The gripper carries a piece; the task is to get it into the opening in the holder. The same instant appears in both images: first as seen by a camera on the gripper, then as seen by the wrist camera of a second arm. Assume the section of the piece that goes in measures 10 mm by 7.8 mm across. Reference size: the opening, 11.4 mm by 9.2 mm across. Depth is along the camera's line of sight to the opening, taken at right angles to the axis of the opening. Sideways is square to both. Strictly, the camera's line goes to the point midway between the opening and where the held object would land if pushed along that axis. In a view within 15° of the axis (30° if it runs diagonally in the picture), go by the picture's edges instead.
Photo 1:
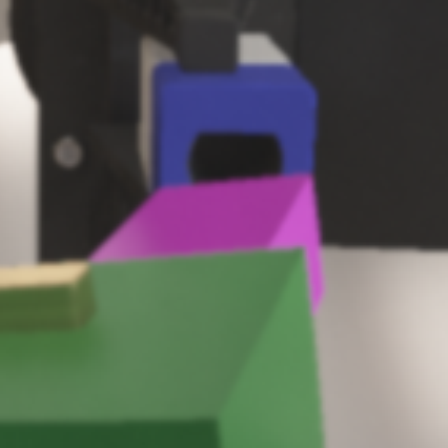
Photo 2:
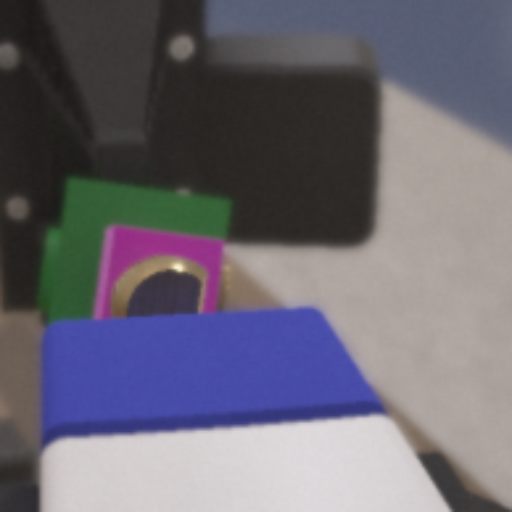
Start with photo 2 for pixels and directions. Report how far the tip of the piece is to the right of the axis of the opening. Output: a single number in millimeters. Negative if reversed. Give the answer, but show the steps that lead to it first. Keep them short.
Leading end at (171, 314), opening at (185, 438)
Gap along the axis ≈ 20.4 mm
Pushed straight in, it lands at (205, 428)
Its miss has a component of 21.8 px to the right
Scale that way ≈ 14.72 px/mm
Offset = 21.8 / 14.72 = 1.5 mm
So: 1.5
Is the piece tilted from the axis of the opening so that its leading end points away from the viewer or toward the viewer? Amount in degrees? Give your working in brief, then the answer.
Leading end at (171, 314)
50 mm back along its center line: (139, 287)
If it were straight, that would be at (127, 168)
The difference has a component of 111.6 px away from the viewer
At about 7.13 px/mm, that's 111.6 / 7.13 = 15.7 mm
Its back end leans asin(15.7 / 50) = 18° that way, so its leading end points toward the viewer
So: 18° toward
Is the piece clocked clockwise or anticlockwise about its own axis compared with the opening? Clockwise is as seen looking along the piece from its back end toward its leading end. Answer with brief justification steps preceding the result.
Across its leading end, its midline runs from (165, 358) to (178, 270)
Matched to the opening, that would run from (173, 358) to (169, 269)
So it's rolled about 11° anticlockwise
So: Anticlockwise
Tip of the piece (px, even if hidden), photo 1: (266, 202)
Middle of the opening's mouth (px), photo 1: (235, 162)
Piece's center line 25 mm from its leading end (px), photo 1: (215, 280)
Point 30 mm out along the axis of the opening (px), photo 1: (274, 246)
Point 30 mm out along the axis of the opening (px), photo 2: (145, 282)
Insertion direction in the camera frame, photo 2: [0.02, 0.27, -0.96]
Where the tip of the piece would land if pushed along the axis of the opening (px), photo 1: (241, 151)
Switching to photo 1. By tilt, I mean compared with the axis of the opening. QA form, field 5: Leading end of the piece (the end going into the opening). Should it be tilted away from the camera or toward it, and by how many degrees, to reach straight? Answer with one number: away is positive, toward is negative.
-10°
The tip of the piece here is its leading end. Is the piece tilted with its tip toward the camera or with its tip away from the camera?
It's tilted 10° with its tip away from the camera.
